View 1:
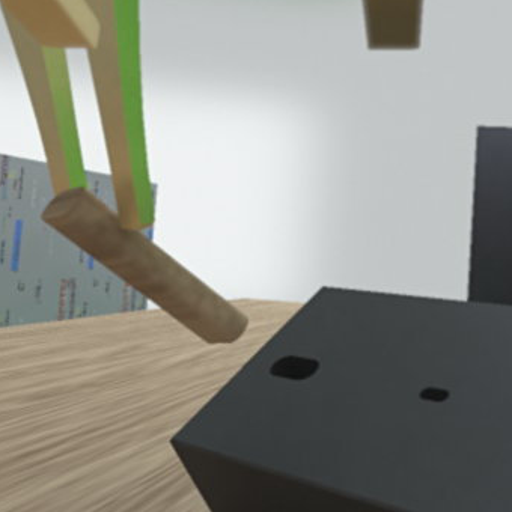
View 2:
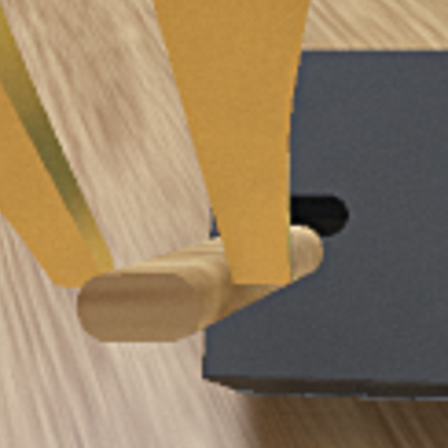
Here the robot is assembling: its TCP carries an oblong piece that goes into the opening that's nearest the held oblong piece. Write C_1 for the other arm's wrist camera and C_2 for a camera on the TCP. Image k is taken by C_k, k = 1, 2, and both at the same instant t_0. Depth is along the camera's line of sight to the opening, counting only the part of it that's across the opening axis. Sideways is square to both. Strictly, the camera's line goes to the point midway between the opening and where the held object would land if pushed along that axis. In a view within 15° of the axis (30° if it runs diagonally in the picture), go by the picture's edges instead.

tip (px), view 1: (226, 329)
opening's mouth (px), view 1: (294, 367)
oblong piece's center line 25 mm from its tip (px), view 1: (152, 272)
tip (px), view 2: (275, 251)
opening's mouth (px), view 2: (305, 215)
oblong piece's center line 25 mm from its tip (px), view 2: (220, 273)
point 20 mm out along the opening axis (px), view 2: (290, 185)
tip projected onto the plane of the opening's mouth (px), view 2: (295, 277)
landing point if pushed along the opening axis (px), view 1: (261, 397)

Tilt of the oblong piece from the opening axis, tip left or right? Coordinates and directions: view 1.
right

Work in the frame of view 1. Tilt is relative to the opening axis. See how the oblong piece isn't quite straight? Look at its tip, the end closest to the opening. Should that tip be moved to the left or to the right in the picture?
Left

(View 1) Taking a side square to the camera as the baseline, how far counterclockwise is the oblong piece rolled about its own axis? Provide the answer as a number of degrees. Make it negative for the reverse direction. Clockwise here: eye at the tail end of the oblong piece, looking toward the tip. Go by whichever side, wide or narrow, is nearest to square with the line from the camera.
21

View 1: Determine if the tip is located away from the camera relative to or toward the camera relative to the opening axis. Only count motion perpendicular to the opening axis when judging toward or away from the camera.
toward

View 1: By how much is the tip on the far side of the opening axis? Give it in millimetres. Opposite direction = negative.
-5

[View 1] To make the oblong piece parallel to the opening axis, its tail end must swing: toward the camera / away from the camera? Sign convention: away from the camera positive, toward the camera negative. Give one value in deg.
4

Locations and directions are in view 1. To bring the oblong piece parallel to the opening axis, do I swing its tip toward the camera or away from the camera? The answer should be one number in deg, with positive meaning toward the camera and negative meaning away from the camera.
4

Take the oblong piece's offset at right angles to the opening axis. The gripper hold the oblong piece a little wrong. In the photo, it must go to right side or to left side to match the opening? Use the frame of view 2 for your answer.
Right side
